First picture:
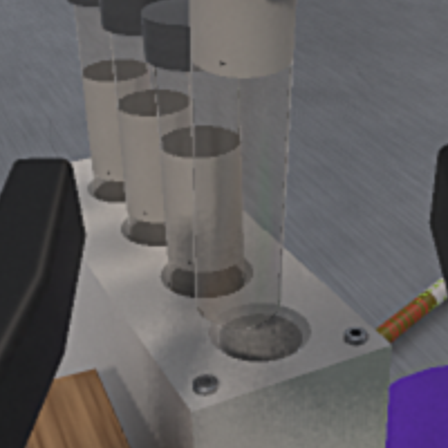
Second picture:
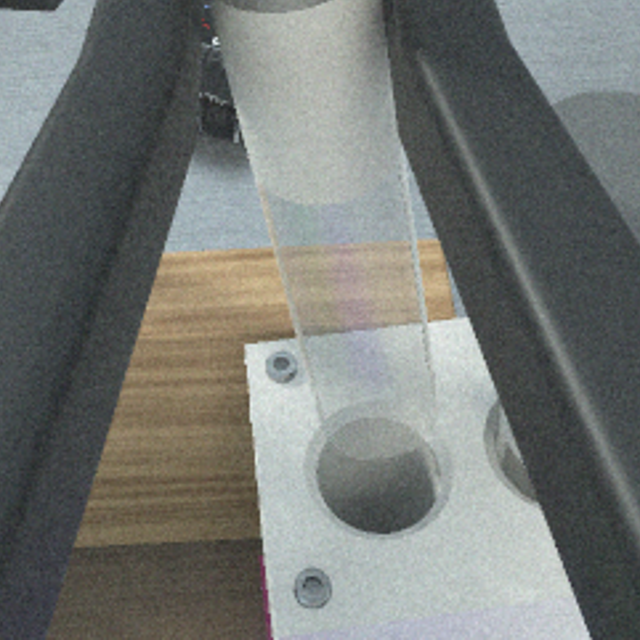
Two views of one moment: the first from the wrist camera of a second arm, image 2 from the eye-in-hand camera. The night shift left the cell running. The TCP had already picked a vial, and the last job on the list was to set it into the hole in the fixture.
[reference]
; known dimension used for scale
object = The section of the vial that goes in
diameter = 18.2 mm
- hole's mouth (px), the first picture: (259, 331)
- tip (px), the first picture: (237, 303)
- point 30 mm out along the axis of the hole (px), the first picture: (257, 208)
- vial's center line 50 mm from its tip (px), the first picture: (241, 91)
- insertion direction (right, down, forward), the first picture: [0.03, 0.87, 0.49]
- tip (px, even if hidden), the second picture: (377, 407)
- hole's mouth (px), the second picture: (378, 467)
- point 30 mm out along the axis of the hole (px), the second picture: (383, 352)
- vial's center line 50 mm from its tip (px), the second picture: (333, 186)
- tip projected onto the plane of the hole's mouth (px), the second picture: (376, 437)
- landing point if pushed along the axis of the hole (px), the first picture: (238, 335)

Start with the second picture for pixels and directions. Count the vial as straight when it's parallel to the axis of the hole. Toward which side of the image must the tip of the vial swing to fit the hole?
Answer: Left

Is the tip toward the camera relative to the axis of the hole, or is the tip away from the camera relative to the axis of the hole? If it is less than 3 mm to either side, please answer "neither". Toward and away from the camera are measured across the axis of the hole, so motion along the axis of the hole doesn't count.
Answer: away

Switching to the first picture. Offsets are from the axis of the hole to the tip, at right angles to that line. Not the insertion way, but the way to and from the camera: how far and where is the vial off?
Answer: 2 mm too close to the camera

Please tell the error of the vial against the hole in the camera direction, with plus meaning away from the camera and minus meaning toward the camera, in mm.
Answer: -2 mm
